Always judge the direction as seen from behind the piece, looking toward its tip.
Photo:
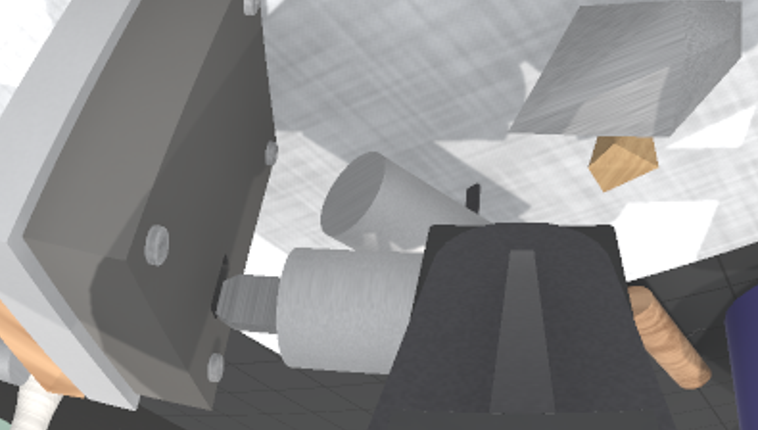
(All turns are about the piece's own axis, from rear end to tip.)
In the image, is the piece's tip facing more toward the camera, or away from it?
away
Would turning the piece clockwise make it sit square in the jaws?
yes
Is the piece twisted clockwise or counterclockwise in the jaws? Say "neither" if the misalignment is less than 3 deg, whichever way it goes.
counterclockwise
